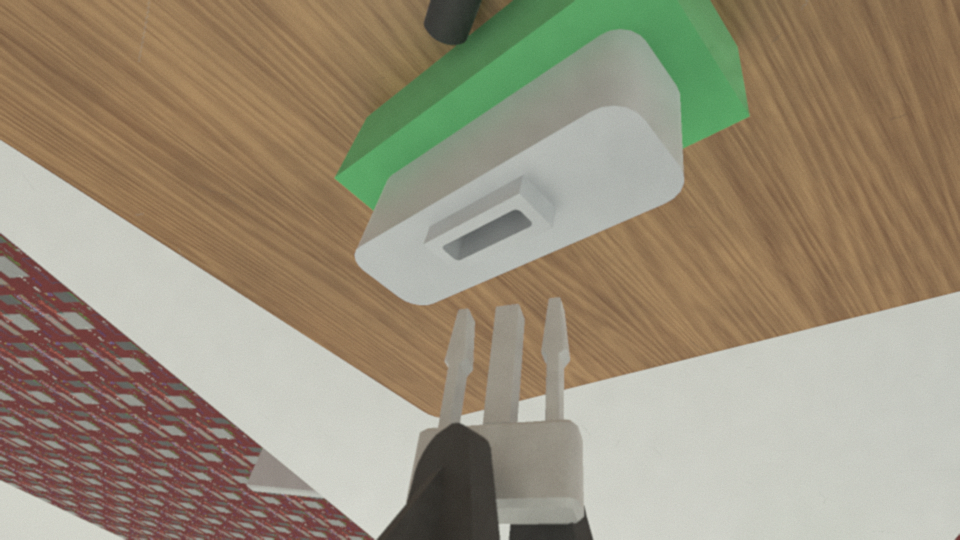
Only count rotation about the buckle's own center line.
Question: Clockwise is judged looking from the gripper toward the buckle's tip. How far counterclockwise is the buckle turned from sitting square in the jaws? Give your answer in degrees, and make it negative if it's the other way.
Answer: -32
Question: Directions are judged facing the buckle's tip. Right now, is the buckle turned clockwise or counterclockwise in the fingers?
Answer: counterclockwise
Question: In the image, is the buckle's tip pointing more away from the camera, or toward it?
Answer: away
